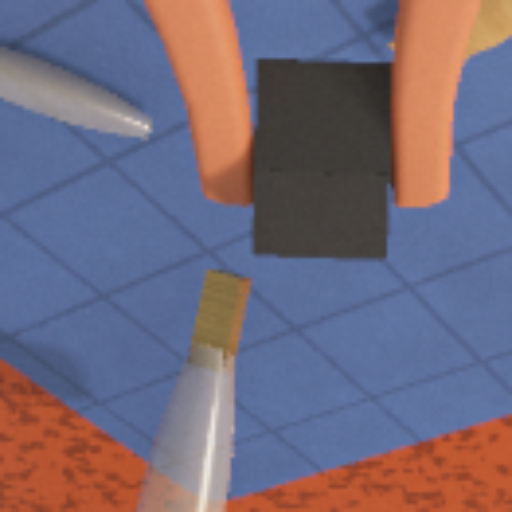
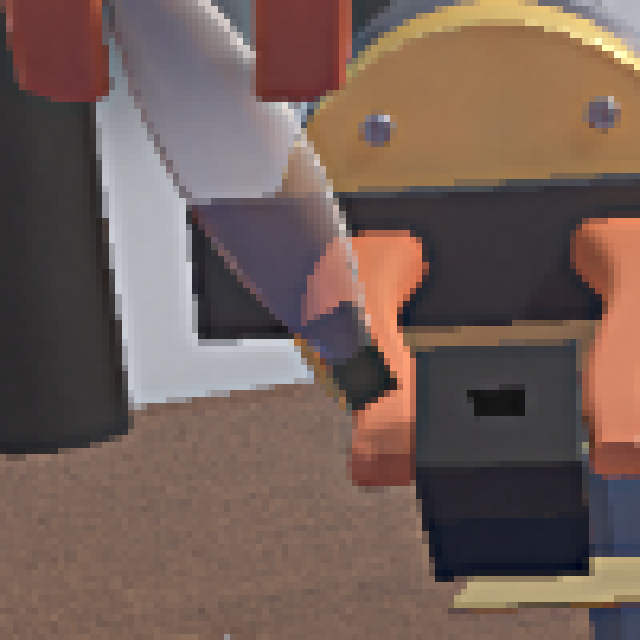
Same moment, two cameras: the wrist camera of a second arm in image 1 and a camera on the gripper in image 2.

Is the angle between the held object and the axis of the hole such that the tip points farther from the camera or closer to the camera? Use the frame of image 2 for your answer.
closer
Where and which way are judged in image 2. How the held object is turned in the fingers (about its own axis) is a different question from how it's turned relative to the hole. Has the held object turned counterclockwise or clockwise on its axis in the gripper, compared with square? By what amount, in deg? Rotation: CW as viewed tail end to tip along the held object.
Hard to tell from this view: somewhere between 18° counterclockwise and 51° counterclockwise. A closer look or another angle would help.
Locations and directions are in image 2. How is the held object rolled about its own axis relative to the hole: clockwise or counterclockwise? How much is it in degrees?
Hard to tell from this view: somewhere between 17° counterclockwise and 50° counterclockwise. I'd look again from closer, or from another side.
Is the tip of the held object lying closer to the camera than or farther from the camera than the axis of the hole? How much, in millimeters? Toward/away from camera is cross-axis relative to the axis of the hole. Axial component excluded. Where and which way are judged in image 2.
2 mm farther
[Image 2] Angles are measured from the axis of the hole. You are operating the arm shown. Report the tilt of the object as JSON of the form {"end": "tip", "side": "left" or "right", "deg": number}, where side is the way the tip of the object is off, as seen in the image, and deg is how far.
{"end": "tip", "side": "right", "deg": 10}
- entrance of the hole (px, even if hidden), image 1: [321, 252]
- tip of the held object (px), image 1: [229, 273]
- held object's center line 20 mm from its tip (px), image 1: [198, 422]
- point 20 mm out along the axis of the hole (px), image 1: [317, 404]
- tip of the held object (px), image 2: [372, 390]
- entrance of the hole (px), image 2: [495, 402]
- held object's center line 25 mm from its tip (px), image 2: [289, 246]
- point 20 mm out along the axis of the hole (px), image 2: [480, 287]
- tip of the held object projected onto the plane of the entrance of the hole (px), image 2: [376, 407]
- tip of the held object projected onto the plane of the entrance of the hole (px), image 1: [229, 249]
